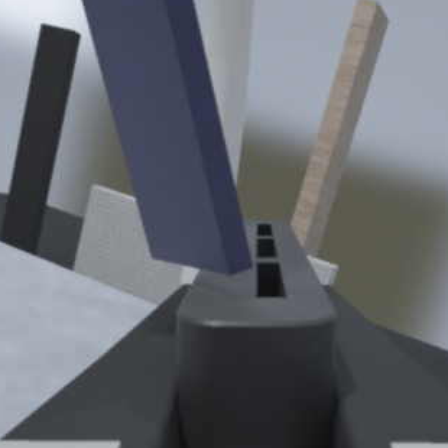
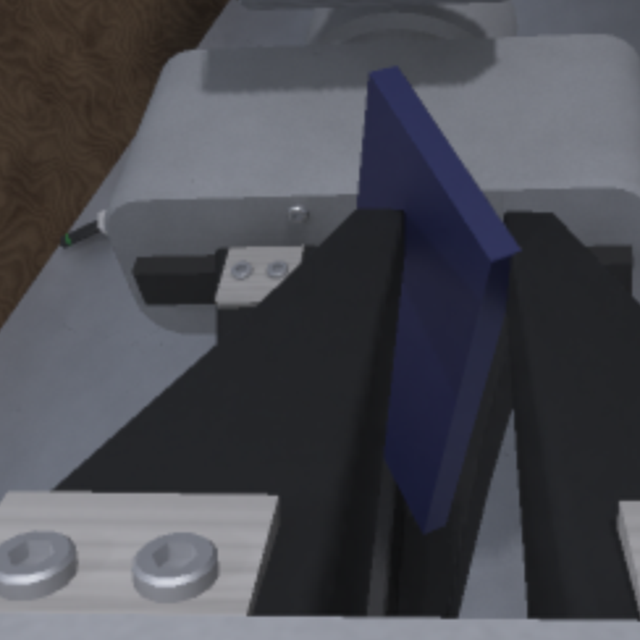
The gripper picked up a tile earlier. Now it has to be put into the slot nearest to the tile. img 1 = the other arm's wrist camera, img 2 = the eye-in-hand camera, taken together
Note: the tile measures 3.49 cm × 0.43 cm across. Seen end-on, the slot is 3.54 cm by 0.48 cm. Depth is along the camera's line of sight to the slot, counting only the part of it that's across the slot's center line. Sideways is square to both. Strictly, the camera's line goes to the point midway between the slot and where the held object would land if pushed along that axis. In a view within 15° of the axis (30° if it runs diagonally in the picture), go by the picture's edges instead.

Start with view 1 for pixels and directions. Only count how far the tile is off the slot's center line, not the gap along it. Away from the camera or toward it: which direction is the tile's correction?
Away from the camera.
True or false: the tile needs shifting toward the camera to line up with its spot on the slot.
False
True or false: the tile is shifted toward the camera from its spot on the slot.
True
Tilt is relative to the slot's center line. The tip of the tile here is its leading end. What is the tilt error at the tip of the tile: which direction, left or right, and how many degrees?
Right, 13°
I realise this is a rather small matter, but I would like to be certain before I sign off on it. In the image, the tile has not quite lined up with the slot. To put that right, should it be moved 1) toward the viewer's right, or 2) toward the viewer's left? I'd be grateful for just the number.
1
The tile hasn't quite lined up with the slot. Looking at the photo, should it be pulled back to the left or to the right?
It should be pulled back to the right.
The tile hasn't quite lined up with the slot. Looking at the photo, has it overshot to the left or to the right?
It has overshot to the left.
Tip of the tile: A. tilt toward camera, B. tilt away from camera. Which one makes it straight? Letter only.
A
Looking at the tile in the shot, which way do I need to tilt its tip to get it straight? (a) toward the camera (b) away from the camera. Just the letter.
a
